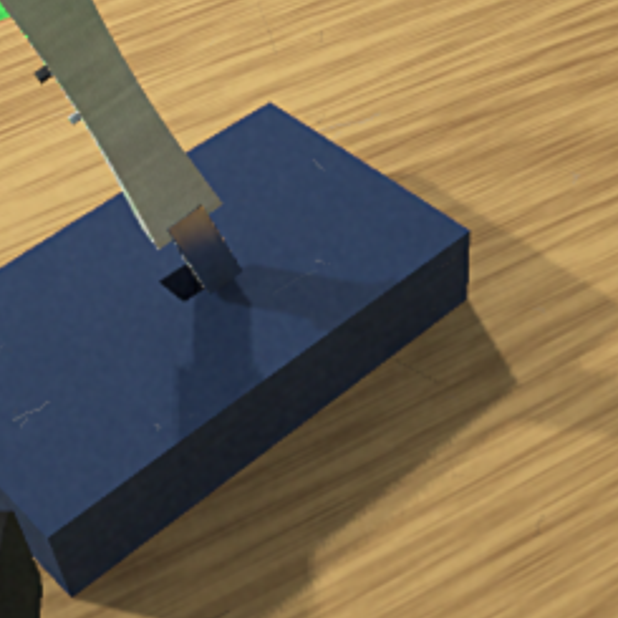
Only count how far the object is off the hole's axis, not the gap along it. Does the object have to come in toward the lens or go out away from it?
out
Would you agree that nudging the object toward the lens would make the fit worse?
Yes
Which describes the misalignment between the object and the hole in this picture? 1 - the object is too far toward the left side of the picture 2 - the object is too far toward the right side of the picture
2
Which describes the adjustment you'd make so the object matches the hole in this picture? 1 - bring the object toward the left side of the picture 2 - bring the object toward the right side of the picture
1
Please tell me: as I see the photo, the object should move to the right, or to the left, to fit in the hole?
To the left
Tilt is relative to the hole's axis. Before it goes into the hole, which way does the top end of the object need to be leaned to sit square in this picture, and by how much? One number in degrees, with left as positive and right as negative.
-17°
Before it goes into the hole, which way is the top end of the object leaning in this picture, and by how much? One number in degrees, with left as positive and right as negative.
17°
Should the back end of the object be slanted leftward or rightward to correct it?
It should be slanted rightward.
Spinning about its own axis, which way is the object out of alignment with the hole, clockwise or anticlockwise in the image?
It's out clockwise.
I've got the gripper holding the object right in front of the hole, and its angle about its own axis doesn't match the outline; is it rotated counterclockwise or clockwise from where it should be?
It's rotated 13° clockwise from where it should be.
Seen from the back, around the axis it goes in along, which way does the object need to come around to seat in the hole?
Counterclockwise
